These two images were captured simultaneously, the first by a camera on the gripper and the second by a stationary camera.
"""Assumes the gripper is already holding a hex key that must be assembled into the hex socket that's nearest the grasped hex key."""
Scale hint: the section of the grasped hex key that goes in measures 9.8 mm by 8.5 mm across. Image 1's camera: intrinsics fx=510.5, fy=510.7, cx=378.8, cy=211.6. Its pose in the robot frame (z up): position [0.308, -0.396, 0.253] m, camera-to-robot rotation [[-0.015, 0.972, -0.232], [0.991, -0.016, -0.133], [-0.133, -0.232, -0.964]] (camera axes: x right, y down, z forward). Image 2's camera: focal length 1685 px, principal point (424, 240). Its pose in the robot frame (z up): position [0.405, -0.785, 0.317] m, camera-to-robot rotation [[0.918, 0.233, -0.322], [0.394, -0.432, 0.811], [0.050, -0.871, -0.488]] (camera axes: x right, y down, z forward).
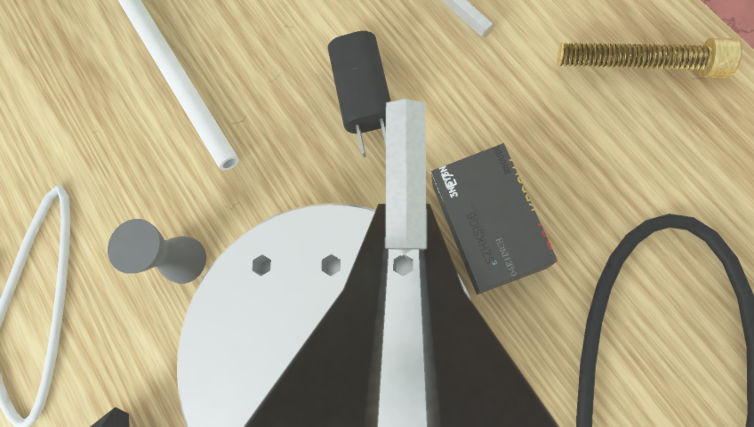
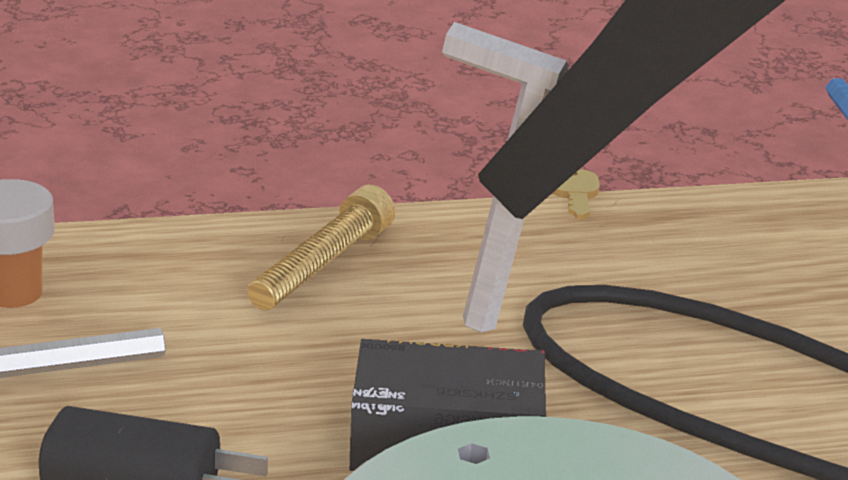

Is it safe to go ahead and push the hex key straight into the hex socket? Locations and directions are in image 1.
Not yet. Tilt the hex key's top 6° left and 8° up in the image, pivoting on its tip. Shift the hex key 3.1 mm left and 2.7 mm down in the image. Then push it straight in.
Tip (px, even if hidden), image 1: (401, 242)
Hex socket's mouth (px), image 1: (403, 264)
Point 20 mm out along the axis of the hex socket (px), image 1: (398, 258)
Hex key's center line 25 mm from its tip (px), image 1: (402, 238)
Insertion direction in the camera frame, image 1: [0.13, 0.23, 0.96]
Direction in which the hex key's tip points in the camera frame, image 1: [0.03, 0.11, 0.99]
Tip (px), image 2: (478, 324)
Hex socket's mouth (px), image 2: (473, 453)
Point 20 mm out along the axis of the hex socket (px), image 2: (478, 395)
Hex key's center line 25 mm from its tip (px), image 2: (498, 245)
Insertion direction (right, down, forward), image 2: [-0.05, 0.87, 0.49]
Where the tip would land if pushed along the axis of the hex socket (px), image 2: (468, 445)
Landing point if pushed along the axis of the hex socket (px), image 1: (410, 258)
